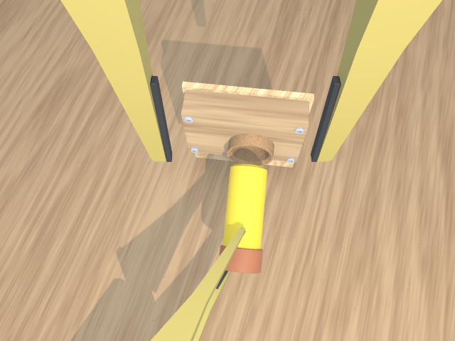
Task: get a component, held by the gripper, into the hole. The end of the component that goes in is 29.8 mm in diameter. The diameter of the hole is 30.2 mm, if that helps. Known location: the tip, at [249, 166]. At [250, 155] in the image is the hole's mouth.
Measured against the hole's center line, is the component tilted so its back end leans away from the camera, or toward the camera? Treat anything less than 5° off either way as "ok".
away

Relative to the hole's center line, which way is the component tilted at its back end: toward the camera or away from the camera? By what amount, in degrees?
away, 16°

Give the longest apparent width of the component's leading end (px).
32 px

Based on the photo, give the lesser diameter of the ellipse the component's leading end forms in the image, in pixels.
5 px

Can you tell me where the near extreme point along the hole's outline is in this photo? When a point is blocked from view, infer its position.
[251, 147]

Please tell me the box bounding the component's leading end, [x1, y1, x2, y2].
[233, 163, 265, 169]

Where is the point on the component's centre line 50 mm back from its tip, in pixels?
[243, 229]

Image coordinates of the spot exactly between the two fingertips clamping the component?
[242, 236]

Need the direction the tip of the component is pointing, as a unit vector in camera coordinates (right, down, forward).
[0.10, -0.99, 0.14]

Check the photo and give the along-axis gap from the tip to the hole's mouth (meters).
0.0098 m

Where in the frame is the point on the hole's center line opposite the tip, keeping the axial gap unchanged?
[248, 166]

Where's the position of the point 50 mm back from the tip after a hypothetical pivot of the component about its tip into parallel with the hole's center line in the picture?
[242, 226]

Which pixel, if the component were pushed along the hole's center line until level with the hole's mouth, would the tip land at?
[250, 155]
